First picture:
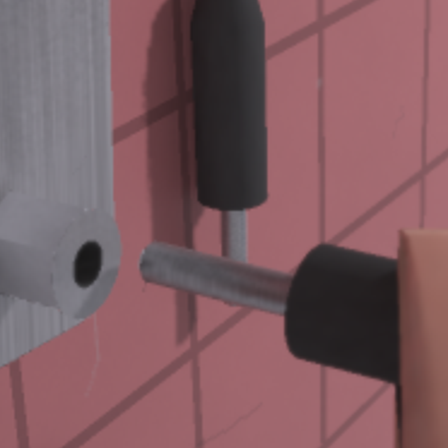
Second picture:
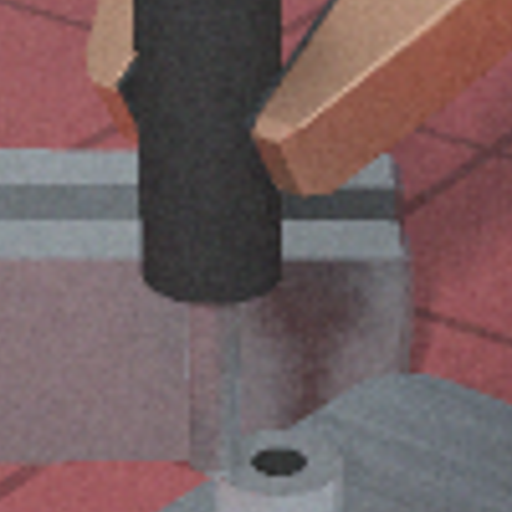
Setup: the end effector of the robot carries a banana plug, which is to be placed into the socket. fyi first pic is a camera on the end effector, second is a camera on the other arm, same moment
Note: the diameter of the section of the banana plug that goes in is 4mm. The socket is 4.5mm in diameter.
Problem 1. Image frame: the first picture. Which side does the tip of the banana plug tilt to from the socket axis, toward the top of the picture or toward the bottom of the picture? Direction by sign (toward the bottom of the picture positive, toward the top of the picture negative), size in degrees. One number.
0
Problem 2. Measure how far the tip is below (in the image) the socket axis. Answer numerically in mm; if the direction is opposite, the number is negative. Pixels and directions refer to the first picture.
-2
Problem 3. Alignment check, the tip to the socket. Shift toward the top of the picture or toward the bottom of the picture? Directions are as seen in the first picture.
Down
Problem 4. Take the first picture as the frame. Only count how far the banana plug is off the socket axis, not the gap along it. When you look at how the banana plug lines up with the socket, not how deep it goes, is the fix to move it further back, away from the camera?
No
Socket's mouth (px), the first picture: (87, 264)
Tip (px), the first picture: (147, 260)
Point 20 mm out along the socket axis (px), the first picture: (276, 311)
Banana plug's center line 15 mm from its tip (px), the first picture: (284, 294)
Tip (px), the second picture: (215, 467)
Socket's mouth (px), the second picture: (279, 462)
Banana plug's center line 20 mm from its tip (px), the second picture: (211, 249)
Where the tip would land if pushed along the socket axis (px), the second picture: (216, 489)
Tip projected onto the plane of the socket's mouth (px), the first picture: (128, 256)
